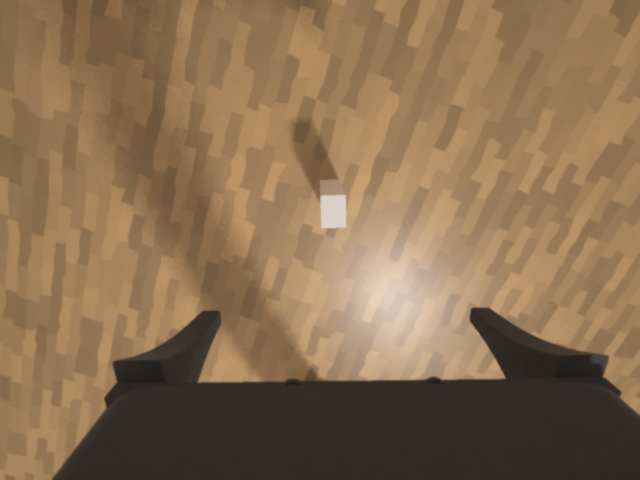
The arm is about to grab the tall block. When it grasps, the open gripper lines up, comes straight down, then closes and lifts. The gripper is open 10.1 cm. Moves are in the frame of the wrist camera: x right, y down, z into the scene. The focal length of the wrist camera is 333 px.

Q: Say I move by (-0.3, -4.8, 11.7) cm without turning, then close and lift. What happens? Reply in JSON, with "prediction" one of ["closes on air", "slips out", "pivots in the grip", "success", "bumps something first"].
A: {"prediction": "closes on air"}
